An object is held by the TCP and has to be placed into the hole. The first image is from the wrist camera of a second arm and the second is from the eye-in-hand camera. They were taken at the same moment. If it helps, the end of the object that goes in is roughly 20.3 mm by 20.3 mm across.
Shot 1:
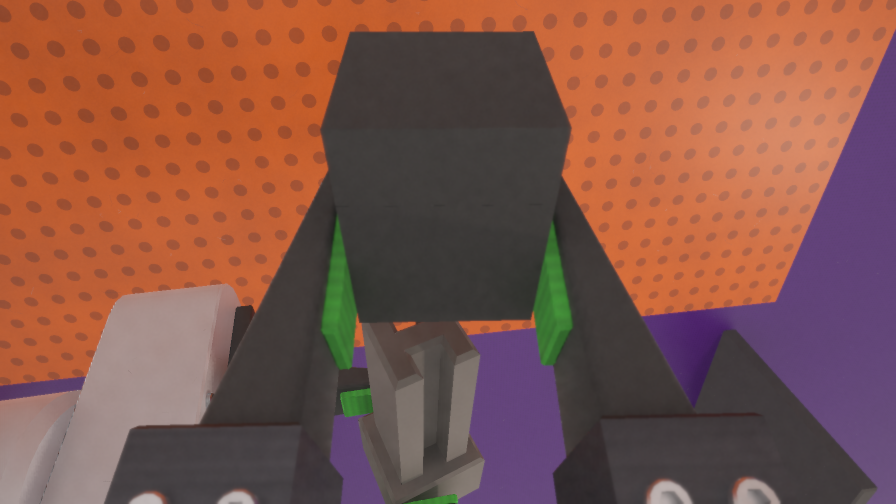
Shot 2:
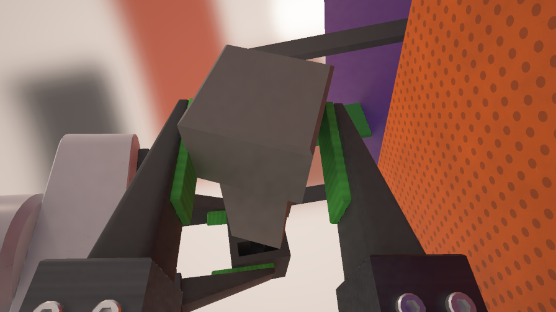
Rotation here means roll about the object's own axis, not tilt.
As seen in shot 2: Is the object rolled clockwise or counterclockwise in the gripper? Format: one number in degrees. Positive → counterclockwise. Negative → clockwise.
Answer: -16
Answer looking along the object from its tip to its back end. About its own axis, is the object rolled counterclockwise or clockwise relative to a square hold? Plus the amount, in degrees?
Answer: Counterclockwise, 16°
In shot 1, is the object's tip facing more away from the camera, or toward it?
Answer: Toward
